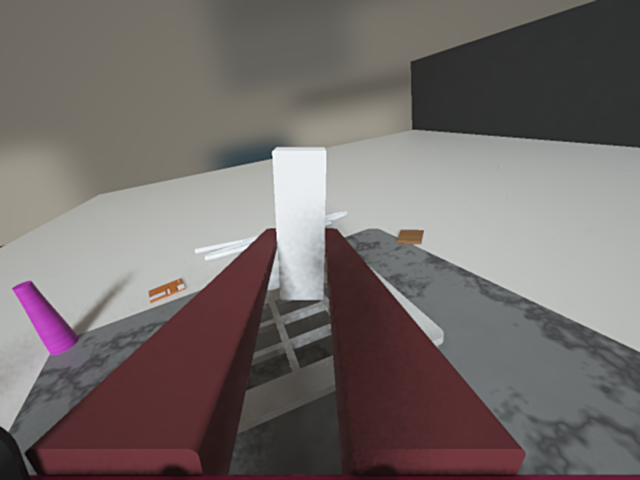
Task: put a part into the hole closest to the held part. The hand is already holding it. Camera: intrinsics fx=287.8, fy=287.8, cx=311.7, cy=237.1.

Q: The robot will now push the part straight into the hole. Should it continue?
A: No. Tilt the part's upper end 10 degrees left, pivoting on its leading end. Turn it 19 degrees counterclockwise, as seen from its upper end. Shift the part 3.5 mm left and 0.5 mm toward the camera. Then slide it straight in.
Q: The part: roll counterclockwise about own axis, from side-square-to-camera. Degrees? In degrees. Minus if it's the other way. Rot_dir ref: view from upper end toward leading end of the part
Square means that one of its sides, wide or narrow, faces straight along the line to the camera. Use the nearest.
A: -2
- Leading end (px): (302, 292)
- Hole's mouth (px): (297, 300)
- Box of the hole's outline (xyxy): [274, 287, 322, 316]
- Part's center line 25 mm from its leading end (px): (301, 254)
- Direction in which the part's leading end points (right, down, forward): [0.00, 0.92, 0.39]
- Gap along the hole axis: 4.6 mm
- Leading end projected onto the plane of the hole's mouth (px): (303, 299)
